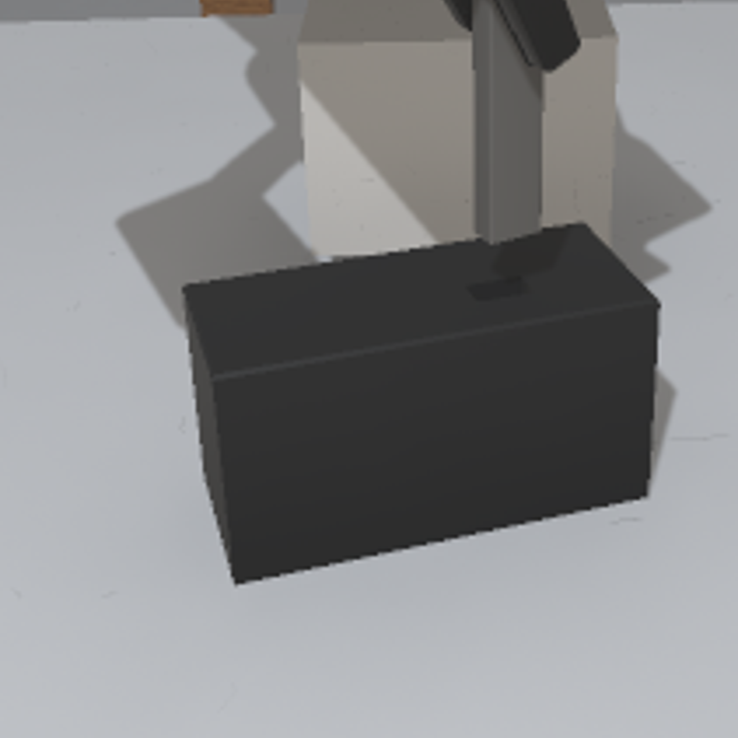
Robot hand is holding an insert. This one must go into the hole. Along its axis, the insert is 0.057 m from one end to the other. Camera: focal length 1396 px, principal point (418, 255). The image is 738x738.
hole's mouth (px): (499, 288)
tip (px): (507, 231)
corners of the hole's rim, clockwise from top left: (464, 285), (521, 276), (534, 292), (476, 302)
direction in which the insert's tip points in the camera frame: [0.03, 0.89, 0.46]
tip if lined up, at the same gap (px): (499, 221)
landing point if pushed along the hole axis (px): (507, 299)
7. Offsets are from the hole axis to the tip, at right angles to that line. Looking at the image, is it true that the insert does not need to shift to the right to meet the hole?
Yes
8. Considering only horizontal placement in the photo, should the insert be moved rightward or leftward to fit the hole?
It should be moved leftward.
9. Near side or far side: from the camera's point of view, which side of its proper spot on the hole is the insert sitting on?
Near side
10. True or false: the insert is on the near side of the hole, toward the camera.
True
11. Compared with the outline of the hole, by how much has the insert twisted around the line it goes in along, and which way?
Anticlockwise, 11°.
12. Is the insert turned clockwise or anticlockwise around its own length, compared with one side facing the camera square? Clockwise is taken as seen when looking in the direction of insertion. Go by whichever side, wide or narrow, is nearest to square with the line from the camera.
anticlockwise
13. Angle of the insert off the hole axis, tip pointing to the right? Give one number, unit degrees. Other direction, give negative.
0
